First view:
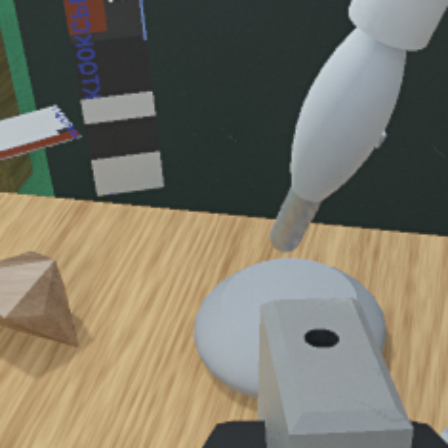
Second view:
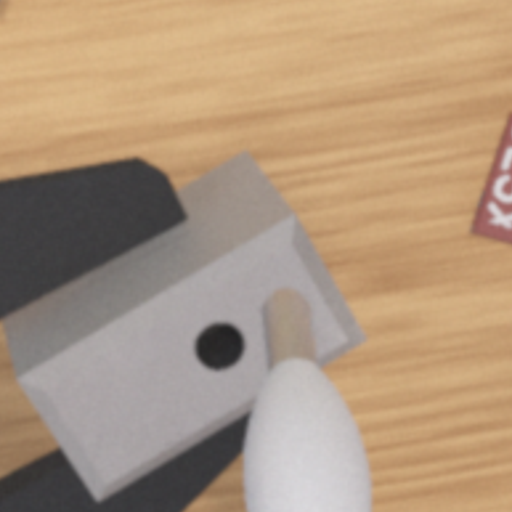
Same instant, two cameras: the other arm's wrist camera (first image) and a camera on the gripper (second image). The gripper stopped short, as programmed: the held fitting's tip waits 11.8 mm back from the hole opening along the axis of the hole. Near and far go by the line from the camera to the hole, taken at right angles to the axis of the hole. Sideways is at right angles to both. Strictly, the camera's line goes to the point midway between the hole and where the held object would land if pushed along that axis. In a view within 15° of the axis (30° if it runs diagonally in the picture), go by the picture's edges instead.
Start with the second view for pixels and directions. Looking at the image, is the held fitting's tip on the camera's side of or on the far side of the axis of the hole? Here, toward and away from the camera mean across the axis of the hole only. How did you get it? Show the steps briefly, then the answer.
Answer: The second view: leading end at [285, 302], hole at [219, 346]
The first view: leading end at [281, 244], hole at [321, 338]
Let g be the gap along the axis, d the offset away from the second view's camera, and s the offset to the right in the second view
s ≈ 7.8 mm
In the second view it looks -0.8 mm out along the axis: 0.37 g + 0.93 d - 0.04 s = -0.8
In the first view it looks 13.5 mm out along the axis: 0.84 g + 0.11 d + 0.53 s = 13.5
Solving: g = 11.8 mm, d = -5.2 mm
Final answer: camera's side
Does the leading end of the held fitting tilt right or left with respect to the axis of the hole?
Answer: right
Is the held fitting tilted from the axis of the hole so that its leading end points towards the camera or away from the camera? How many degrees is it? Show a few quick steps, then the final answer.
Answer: Leading end at [285, 302]
20 mm back along its center line: [303, 448]
If it were straight, that would be at [331, 373]
The difference has a component of 57.2 px away from the camera
At about 10.28 px/mm, that's 57.2 / 10.28 = 5.6 mm
Its rear end leans asin(5.6 / 20) = 16° that way, so its leading end points towards the camera
Final answer: 16° towards
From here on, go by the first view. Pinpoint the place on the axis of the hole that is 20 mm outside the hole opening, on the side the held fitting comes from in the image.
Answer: [329, 215]
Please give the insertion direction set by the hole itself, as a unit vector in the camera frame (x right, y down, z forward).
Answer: [-0.01, 0.89, 0.46]
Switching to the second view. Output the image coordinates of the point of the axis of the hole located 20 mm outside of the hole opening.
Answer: [257, 417]
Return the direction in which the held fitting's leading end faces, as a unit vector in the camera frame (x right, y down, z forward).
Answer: [-0.11, -0.64, 0.76]
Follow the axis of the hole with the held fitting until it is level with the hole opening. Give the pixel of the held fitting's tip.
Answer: [261, 265]
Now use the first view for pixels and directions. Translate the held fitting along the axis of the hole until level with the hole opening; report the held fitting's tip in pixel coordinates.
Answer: [279, 312]
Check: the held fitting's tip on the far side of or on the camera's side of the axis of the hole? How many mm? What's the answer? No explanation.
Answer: 6.8 mm to the far side
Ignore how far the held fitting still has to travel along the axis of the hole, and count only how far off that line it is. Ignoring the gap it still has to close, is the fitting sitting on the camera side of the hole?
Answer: No
